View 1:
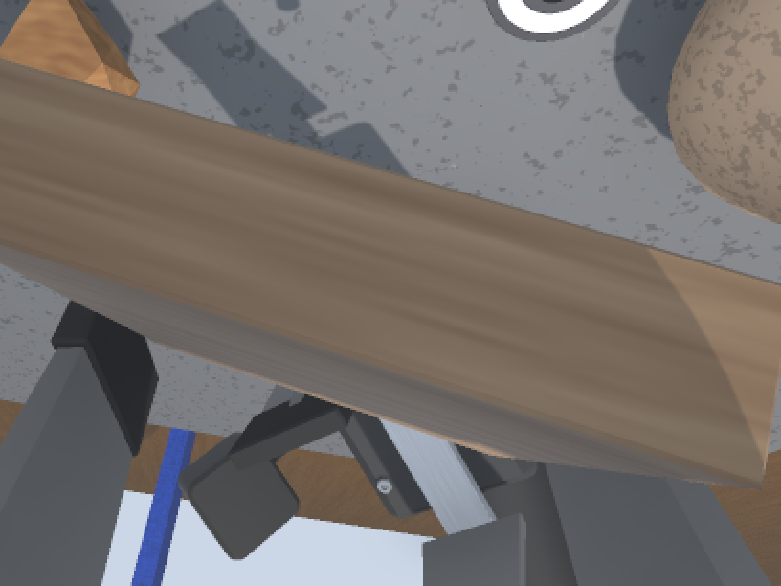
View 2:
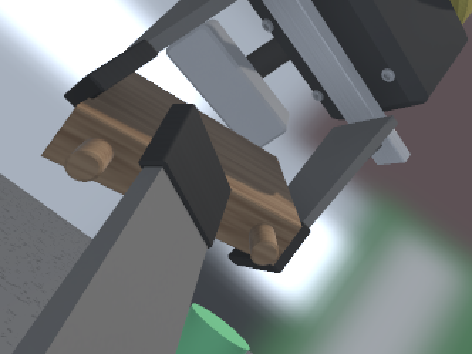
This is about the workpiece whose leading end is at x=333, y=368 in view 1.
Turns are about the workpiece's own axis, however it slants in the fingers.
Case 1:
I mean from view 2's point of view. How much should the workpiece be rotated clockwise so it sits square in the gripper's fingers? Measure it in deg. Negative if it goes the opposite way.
+19

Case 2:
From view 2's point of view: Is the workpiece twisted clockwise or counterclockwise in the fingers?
Counterclockwise
